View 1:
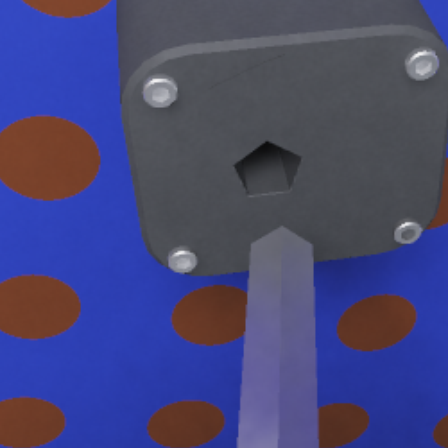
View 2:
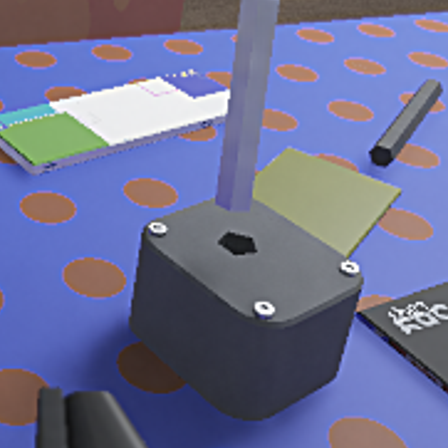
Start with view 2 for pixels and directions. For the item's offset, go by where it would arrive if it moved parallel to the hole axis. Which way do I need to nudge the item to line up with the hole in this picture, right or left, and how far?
Right, 2.8 mm

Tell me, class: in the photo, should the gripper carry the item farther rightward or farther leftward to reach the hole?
It should carry it farther rightward.

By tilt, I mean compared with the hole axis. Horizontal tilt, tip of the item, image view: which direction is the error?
Right

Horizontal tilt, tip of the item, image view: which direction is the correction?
Left

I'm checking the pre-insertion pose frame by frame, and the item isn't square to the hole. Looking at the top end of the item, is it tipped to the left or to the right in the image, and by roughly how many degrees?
To the left, about 3°

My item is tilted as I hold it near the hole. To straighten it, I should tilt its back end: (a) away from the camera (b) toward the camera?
b

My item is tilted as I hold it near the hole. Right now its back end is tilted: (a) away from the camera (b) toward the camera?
a

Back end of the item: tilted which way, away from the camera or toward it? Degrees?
Away from the camera, 11°

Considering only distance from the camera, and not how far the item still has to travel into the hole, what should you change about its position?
Move it farther from the camera

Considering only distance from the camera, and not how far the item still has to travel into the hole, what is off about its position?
It is too close to the camera
